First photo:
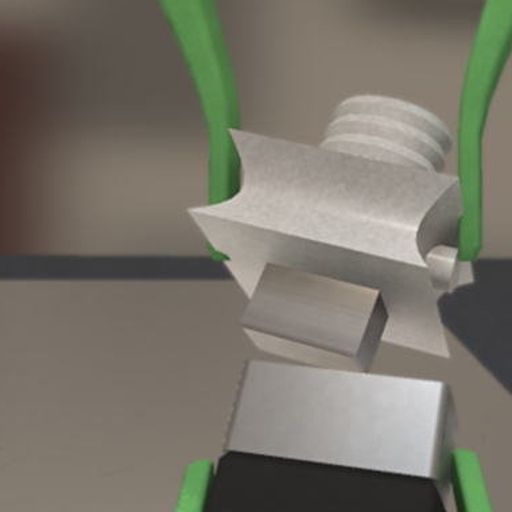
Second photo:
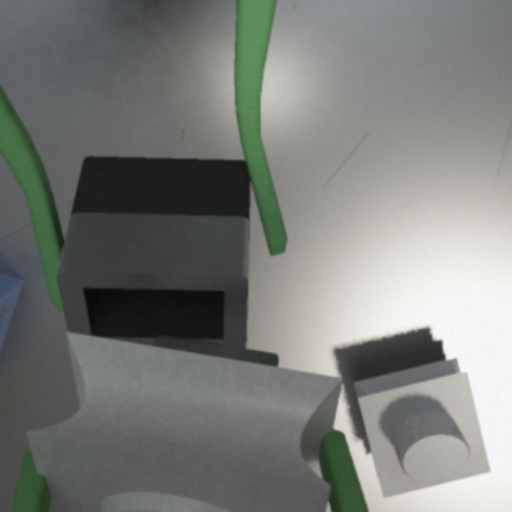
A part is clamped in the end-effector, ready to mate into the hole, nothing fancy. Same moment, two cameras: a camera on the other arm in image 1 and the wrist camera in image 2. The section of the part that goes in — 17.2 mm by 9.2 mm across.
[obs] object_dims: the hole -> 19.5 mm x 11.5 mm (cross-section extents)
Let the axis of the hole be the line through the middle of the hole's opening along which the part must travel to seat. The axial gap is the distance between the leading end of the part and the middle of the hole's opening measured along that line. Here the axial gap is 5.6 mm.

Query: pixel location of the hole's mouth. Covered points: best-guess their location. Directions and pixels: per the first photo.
x=355, y=393
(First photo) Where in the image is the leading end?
x=303, y=353
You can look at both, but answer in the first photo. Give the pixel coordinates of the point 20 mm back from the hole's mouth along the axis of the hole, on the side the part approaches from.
x=381, y=256
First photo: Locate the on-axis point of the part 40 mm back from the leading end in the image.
x=394, y=123
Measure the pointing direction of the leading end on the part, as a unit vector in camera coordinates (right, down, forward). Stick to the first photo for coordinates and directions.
[-0.31, 0.84, -0.46]
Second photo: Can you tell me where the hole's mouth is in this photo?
x=155, y=314
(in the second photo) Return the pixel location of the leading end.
x=218, y=361
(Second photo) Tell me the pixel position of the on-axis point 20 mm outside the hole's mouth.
x=140, y=443
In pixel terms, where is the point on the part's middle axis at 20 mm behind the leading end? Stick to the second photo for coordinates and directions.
x=186, y=496
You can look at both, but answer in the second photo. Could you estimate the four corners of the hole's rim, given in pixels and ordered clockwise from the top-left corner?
x=82, y=287, x=224, y=290, x=224, y=339, x=91, y=336
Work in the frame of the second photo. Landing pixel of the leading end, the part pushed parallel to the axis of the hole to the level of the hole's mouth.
x=219, y=329
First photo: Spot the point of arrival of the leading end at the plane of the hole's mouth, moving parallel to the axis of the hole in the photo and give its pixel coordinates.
x=294, y=392
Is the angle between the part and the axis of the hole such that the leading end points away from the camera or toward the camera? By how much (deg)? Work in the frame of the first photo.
away, 2°
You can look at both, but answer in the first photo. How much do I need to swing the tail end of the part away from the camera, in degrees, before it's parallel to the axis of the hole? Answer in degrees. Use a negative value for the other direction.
2
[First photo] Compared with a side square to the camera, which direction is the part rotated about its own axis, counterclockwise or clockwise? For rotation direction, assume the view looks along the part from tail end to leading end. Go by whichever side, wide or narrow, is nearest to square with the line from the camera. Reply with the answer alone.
clockwise
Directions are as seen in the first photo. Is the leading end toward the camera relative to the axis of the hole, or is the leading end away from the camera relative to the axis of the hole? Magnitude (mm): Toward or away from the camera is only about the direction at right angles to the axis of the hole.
away, 5 mm
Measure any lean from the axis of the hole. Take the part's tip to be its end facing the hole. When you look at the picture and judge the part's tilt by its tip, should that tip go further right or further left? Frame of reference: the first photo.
The tip should go further right.
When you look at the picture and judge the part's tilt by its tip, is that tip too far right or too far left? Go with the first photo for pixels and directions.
The tip is too far left.
